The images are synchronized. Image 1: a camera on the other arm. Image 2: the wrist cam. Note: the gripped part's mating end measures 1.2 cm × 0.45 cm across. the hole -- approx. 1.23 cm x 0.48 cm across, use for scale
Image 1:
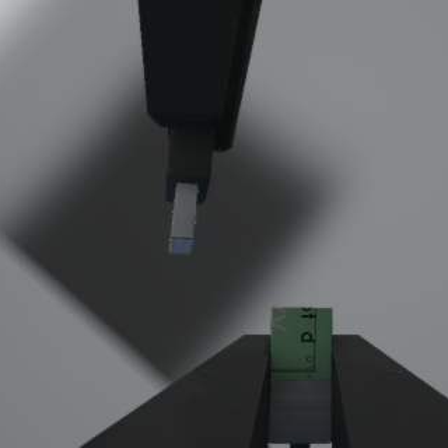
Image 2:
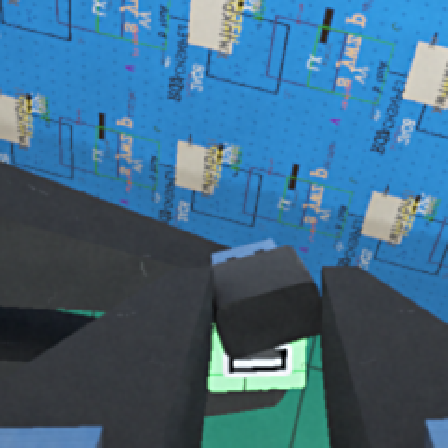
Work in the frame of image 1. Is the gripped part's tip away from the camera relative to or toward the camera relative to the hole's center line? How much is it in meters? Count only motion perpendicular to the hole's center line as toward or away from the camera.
Toward, 0.0012 m
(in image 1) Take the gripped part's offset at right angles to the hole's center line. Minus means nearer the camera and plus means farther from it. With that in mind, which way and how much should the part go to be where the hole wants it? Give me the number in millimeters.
+1.2 mm
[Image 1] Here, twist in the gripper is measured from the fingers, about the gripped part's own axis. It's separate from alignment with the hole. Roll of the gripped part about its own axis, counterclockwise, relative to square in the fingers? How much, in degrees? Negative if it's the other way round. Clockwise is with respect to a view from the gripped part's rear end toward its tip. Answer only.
12
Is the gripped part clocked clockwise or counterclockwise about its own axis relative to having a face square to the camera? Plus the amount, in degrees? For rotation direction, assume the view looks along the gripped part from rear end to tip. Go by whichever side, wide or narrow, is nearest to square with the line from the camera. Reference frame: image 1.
Counterclockwise, 1°
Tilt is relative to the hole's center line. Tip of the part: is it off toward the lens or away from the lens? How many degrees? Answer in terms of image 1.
Toward the lens, 6°
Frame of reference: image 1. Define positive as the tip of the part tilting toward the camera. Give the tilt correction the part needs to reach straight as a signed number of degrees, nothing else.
-6
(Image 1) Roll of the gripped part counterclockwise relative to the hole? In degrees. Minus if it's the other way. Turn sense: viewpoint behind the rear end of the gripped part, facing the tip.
12
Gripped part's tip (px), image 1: (180,246)
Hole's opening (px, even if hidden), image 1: (302,311)
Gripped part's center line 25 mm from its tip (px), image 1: (191,137)
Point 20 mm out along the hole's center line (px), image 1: (303,215)
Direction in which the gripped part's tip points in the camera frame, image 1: [0.00, 0.89, -0.45]
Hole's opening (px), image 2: (257,360)
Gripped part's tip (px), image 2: (243,257)
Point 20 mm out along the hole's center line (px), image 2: (262,407)
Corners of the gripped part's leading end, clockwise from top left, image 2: (210,254), (272,237), (276,260), (214,277)
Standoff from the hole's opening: 0.0126 m
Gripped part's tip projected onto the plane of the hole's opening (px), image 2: (241,237)
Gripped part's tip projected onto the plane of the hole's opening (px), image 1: (175,309)
